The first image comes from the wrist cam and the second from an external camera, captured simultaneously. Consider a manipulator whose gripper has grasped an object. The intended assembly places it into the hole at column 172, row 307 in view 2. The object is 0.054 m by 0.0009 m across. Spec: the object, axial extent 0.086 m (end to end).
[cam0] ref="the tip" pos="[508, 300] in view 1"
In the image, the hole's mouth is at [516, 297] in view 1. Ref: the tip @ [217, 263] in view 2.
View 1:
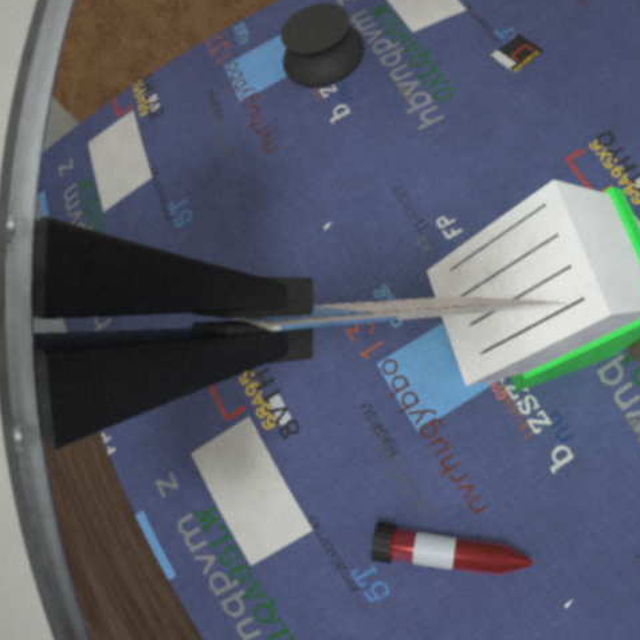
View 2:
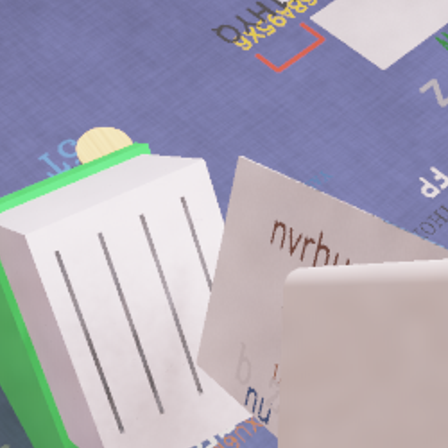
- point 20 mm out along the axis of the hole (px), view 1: [481, 299]
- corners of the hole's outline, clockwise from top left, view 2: [140, 218], [144, 216], [202, 390], [198, 392]
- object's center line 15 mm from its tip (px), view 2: [247, 283]
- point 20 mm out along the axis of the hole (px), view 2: [205, 321]
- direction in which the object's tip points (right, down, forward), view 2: [-0.34, -0.35, 0.87]
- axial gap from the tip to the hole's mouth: 24 mm
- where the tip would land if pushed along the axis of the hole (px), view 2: [177, 251]
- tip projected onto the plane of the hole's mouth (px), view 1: [549, 298]
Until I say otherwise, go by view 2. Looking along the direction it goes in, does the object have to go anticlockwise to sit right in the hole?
Yes
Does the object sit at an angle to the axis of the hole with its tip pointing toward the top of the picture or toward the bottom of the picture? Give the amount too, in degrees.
up, 9 degrees
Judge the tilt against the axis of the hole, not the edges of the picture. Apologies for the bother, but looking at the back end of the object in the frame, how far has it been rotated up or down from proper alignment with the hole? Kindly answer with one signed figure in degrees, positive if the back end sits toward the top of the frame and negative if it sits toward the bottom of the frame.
-9°
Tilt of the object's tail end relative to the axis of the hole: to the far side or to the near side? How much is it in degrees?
far side, 4 degrees
